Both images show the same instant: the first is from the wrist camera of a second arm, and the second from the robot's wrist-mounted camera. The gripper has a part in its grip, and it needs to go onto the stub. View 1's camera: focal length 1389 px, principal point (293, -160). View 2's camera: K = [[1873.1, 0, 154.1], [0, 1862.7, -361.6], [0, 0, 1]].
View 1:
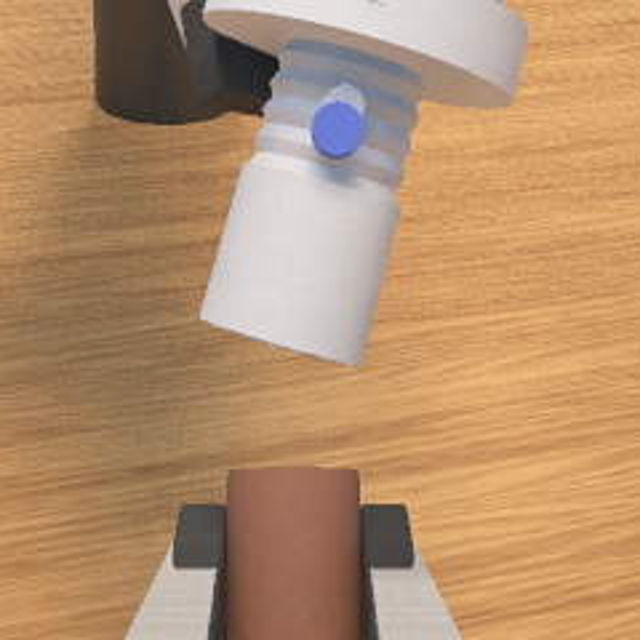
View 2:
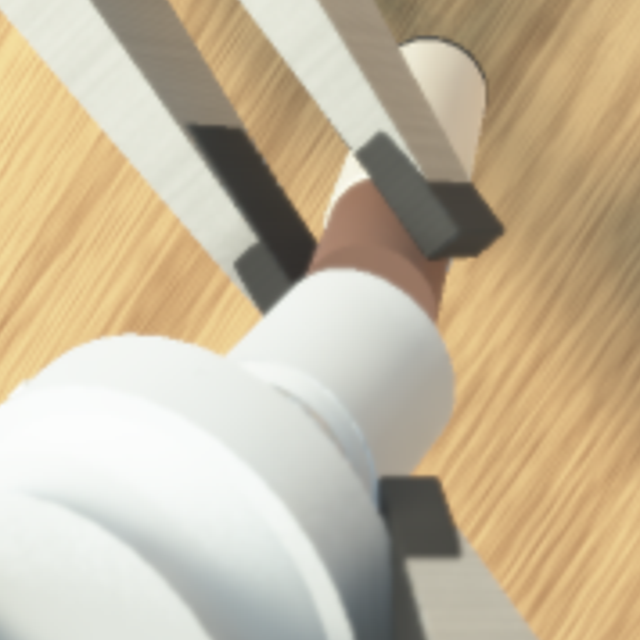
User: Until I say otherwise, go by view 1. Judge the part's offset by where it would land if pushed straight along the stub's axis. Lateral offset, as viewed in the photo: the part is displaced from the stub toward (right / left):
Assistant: Left
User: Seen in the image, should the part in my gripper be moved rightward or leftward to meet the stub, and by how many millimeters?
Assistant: Rightward, 2 mm
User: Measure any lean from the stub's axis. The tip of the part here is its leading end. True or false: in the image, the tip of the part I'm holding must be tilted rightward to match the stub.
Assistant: True
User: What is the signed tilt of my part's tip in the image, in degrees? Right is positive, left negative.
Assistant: -16°
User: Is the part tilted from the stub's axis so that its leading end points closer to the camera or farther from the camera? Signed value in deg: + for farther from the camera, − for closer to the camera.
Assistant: 9
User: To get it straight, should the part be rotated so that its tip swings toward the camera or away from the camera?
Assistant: Toward the camera
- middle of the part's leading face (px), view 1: (279, 343)
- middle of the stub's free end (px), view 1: (293, 470)
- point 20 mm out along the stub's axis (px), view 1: (293, 311)
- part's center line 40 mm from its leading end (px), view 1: (355, 62)
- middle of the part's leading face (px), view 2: (364, 361)
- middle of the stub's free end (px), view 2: (368, 310)
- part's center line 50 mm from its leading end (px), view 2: (143, 614)
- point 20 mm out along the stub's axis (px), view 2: (346, 385)
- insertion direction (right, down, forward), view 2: [0.24, -0.09, 0.97]
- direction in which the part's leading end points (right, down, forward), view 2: [0.52, -0.16, 0.84]
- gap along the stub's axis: 16 mm
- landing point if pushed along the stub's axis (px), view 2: (380, 303)
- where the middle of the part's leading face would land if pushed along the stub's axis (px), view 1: (278, 470)
